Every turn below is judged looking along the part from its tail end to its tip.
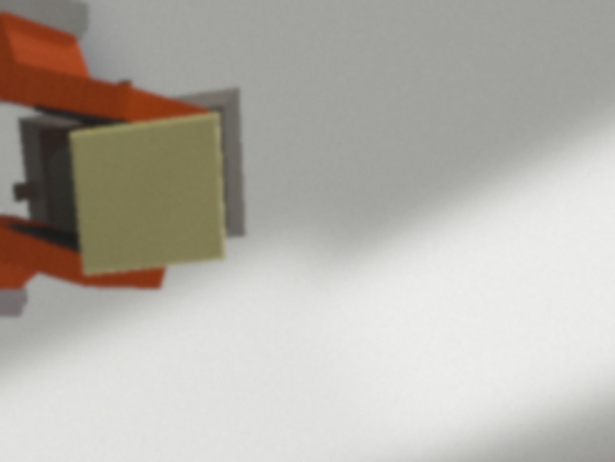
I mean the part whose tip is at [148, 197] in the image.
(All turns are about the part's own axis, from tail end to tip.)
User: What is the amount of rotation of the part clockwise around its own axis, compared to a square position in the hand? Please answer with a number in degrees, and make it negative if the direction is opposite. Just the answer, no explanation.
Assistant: 19

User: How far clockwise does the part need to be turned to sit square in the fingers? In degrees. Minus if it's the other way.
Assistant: -19
